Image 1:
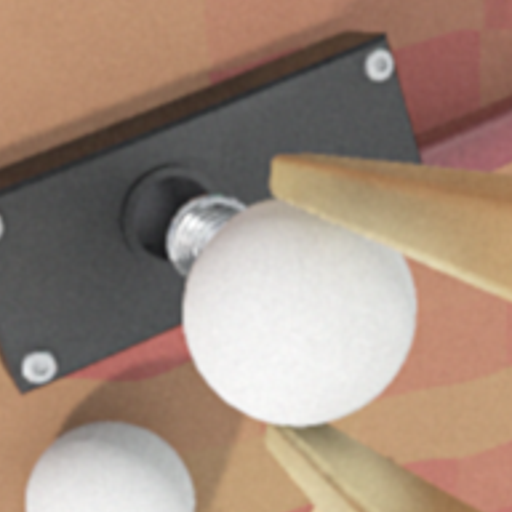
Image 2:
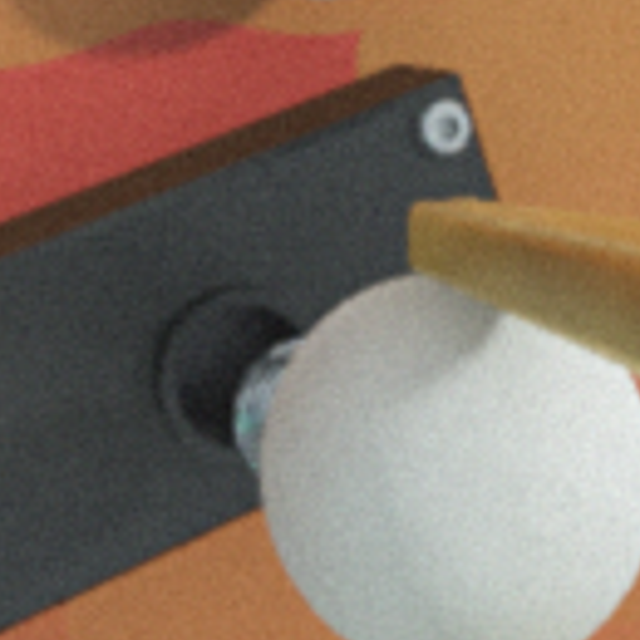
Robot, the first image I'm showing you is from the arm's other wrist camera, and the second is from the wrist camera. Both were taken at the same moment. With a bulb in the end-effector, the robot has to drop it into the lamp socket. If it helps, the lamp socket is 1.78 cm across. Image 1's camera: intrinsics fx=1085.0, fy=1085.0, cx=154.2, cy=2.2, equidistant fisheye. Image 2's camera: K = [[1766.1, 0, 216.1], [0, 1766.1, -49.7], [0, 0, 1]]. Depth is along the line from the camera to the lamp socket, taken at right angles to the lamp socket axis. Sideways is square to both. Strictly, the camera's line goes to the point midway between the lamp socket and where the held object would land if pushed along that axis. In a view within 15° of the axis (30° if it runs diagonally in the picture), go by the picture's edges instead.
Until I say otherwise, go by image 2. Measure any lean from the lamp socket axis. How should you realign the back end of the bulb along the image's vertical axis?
Tilt it down
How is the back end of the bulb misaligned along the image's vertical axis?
Tilted up
